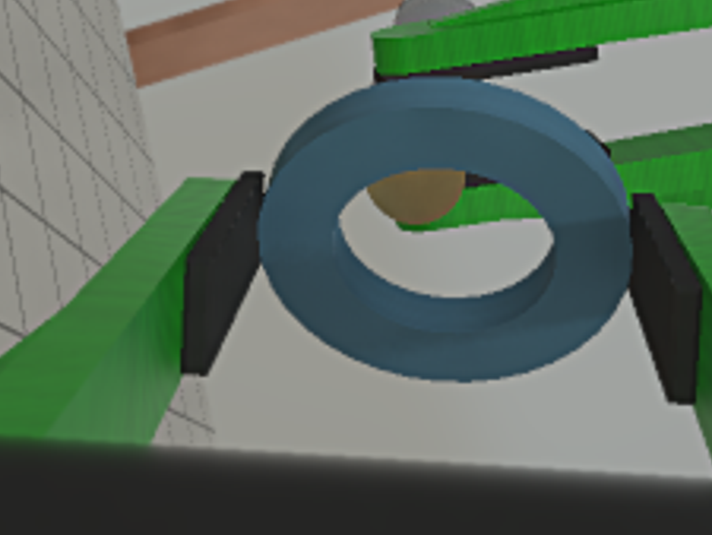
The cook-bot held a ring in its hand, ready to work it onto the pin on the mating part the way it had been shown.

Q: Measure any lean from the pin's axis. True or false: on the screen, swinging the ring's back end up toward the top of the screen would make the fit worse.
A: False

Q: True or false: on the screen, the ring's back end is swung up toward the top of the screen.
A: False

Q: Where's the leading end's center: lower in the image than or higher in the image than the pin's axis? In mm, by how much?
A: lower, 1.0 mm

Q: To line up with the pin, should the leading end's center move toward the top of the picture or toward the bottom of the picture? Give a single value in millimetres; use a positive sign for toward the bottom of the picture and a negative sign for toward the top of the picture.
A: -1.0
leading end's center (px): (446, 219)
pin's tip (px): (414, 174)
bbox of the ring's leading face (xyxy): [267, 75, 630, 345]
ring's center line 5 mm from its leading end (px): (443, 254)
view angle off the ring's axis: 44°
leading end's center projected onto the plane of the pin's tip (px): (448, 183)
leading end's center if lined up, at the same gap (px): (409, 210)
